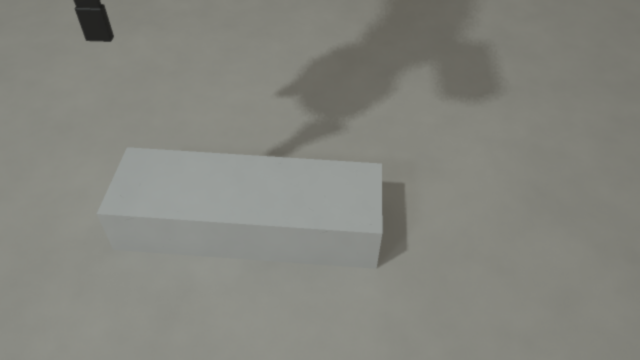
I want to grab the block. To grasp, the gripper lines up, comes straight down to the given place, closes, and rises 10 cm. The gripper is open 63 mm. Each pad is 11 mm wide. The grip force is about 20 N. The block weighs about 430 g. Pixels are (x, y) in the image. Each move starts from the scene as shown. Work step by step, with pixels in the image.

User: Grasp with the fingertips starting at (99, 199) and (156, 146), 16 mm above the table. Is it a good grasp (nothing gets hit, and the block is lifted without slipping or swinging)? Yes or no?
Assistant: Way in: clear.
The fingers overlap it by 25 mm from their tips.
They meet a corner or a slope.
That's too steep for friction to hold.
Answer: No

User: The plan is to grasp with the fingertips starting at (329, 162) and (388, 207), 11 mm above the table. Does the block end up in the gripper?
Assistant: Way in: clear.
The fingers overlap it by 30 mm from their tips.
They meet a corner or a slope.
That's too steep for friction to hold.
Answer: No.
